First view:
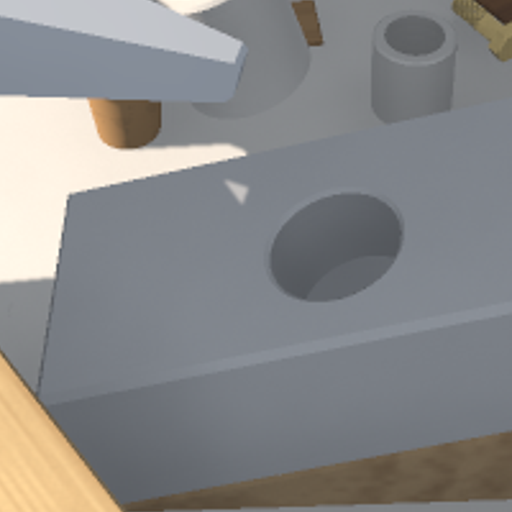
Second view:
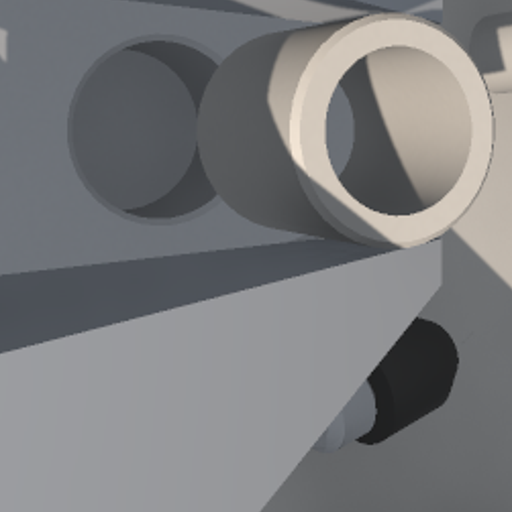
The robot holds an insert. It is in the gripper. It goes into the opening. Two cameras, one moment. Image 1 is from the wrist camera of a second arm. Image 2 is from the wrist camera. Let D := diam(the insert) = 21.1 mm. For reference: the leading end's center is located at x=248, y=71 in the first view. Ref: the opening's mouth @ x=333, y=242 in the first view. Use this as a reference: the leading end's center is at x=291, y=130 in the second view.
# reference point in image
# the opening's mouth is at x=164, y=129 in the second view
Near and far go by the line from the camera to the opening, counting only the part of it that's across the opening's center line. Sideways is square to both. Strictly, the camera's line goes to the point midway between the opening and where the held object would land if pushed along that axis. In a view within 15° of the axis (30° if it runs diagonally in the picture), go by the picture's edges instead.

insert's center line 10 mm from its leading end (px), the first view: x=227, y=26
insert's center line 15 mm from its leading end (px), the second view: x=359, y=130
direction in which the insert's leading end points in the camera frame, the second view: [-0.50, 0.02, 0.86]
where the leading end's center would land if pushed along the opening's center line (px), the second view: x=156, y=130
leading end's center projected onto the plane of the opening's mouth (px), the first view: x=327, y=242
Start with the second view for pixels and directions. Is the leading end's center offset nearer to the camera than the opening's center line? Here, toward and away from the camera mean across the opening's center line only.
yes
